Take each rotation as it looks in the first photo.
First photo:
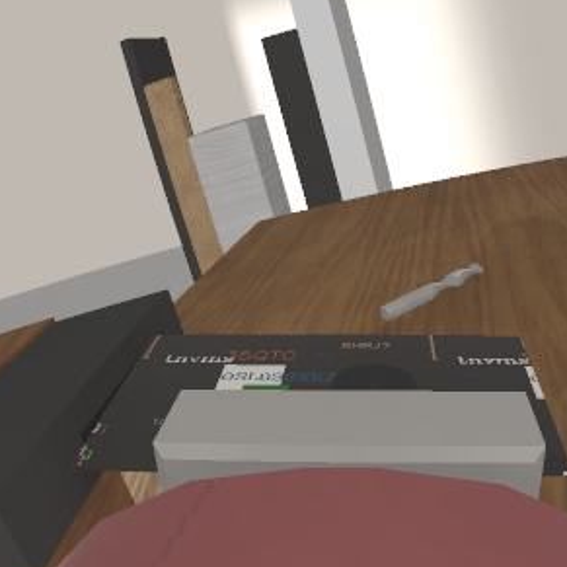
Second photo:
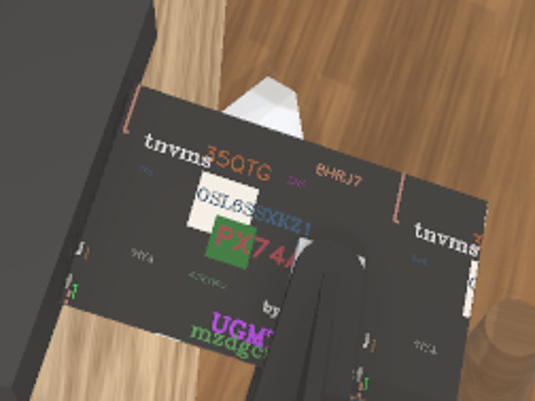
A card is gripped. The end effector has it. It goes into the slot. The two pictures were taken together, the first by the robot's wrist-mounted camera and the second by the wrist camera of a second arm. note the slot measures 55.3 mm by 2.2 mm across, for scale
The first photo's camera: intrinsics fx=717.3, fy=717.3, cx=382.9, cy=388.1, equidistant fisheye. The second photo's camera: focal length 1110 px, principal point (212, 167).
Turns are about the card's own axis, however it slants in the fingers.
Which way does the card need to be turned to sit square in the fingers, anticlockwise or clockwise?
Clockwise
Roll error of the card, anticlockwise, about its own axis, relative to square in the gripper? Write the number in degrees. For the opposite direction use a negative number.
2.3
